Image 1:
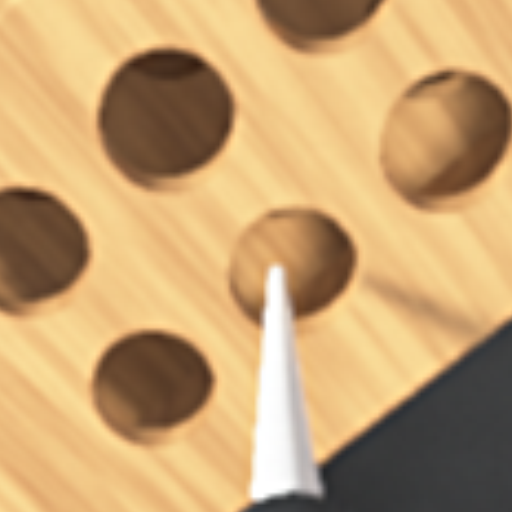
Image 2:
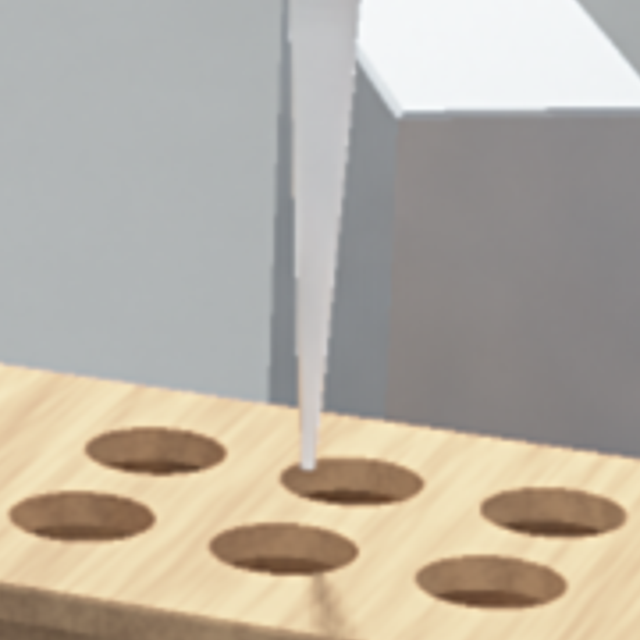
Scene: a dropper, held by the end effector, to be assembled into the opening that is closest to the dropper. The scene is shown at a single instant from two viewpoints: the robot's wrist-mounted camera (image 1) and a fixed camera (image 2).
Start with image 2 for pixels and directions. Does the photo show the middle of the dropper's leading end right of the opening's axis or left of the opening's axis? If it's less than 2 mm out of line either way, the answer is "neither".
neither
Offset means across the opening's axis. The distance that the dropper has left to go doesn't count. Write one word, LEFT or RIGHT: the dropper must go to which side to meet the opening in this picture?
LEFT
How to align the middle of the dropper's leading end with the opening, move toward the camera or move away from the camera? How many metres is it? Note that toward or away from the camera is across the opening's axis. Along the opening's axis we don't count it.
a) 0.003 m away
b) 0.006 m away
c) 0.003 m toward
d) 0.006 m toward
c
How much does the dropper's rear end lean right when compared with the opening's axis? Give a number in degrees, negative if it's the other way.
0
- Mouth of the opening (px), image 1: (293, 273)
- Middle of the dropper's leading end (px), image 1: (277, 273)
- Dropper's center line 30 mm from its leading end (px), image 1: (287, 492)
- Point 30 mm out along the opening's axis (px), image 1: (311, 487)
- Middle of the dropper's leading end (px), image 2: (307, 466)
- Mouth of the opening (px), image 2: (283, 548)
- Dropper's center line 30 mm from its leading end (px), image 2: (323, 60)
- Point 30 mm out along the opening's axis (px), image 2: (298, 145)
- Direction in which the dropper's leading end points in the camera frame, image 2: [-0.01, 0.96, 0.28]
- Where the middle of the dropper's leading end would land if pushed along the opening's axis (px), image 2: (305, 536)
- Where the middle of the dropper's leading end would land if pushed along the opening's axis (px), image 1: (275, 239)
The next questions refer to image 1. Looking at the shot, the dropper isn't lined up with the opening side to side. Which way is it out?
Left
